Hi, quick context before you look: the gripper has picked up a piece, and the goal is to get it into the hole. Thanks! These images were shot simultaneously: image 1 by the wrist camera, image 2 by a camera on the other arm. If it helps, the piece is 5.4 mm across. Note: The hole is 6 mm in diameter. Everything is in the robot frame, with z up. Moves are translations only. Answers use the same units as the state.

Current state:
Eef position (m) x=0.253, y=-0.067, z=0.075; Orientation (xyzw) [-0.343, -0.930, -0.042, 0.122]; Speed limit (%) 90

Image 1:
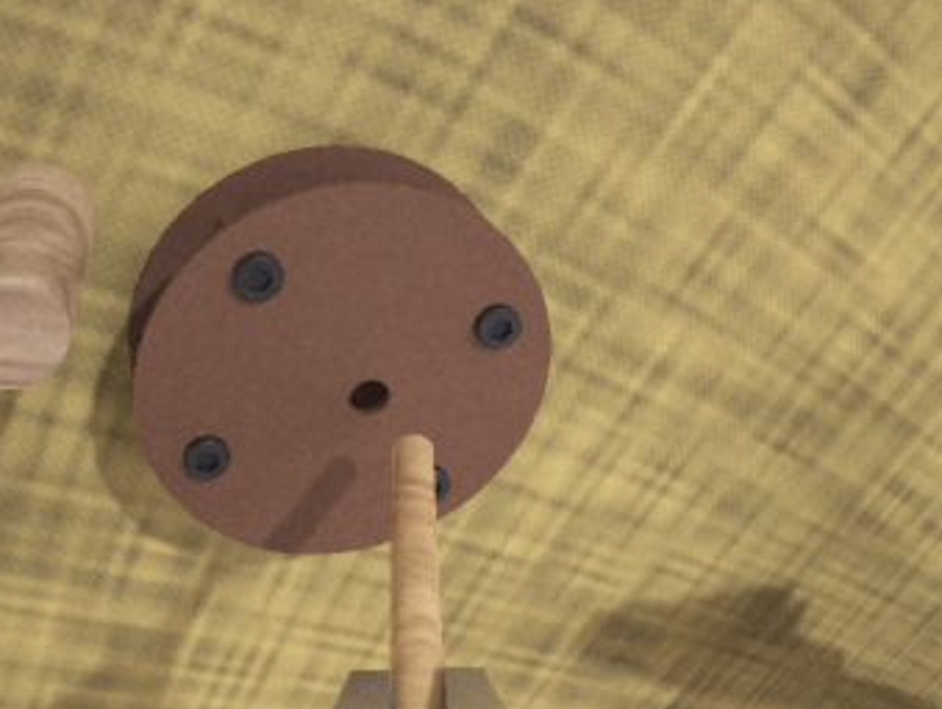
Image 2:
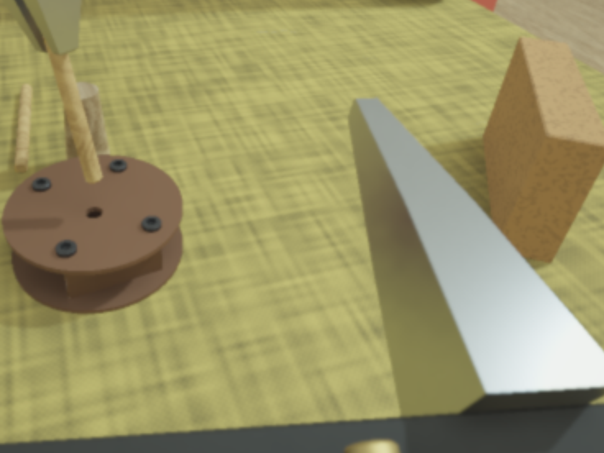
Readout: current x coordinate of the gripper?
0.253

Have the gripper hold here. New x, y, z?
x=0.253, y=-0.067, z=0.075
